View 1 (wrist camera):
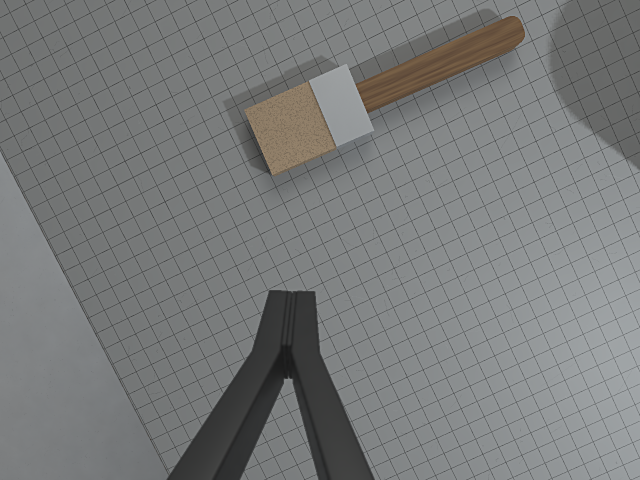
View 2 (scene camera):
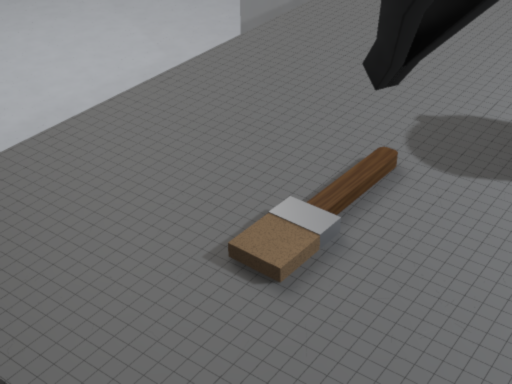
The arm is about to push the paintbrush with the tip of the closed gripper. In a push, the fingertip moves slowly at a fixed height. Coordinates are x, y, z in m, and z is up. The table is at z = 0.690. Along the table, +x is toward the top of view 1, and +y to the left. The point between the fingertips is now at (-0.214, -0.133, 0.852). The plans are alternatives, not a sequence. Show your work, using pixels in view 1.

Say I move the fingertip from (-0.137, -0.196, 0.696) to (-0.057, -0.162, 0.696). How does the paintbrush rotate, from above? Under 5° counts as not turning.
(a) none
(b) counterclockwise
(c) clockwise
Center of mass: (361, 99)
Path: (407, 137) to (355, 11)
Looking along the push, its line passes 0.018 m right of the center of mass.
Pushing on the right turns it counterclockwise.
Answer: b

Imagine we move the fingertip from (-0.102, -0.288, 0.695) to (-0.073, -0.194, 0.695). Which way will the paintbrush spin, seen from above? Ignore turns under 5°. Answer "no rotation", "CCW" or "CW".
Center of mass: (361, 99)
Path: (551, 82) to (405, 37)
Looking along the push, its line passes 0.046 m right of the center of mass.
Pushing on the right turns it counterclockwise.
Answer: CCW

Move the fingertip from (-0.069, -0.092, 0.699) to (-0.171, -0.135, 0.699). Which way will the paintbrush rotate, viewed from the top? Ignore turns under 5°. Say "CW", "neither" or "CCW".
Center of mass: (361, 99)
Path: (246, 30) to (314, 190)
Looking along the push, its line passes 0.051 m right of the center of mass.
Pushing on the right turns it counterclockwise.
Answer: CCW

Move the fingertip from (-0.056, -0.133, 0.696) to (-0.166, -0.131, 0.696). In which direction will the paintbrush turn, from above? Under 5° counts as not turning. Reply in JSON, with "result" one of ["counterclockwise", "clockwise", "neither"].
Center of mass: (361, 99)
Path: (311, 9) to (308, 183)
Looking along the push, its line passes 0.033 m right of the center of mass.
Pushing on the right turns it counterclockwise.
Answer: {"result": "counterclockwise"}
